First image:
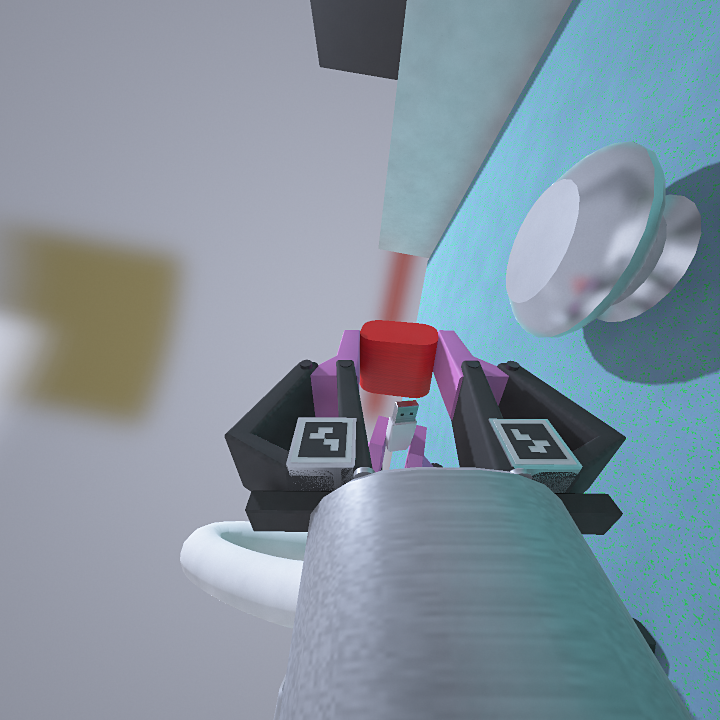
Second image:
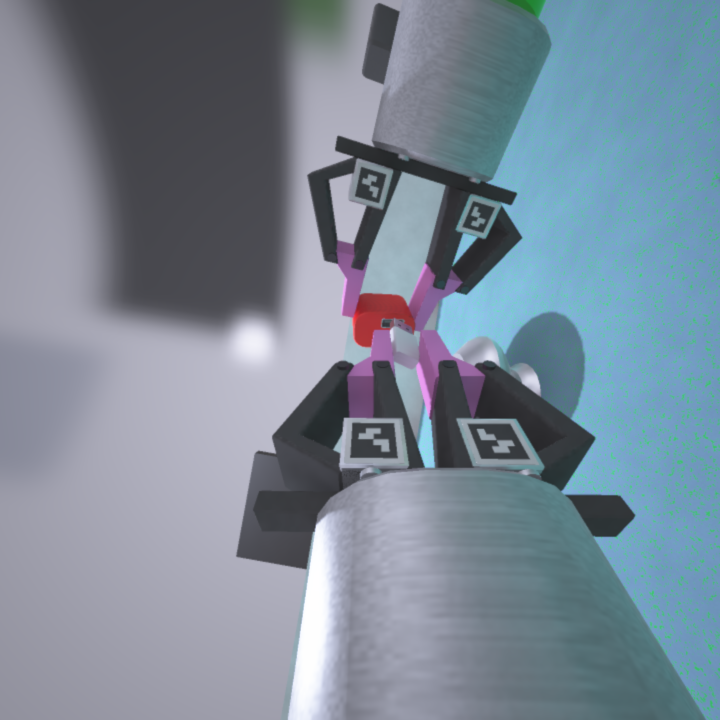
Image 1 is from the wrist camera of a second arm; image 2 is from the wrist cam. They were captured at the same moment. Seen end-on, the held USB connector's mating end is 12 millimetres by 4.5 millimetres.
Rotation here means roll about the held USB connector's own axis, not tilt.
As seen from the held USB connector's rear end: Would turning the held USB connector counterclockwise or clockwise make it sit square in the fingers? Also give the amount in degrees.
28.6 degrees counterclockwise

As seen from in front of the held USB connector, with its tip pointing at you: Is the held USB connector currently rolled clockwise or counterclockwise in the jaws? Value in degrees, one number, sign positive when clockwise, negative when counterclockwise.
-28.6
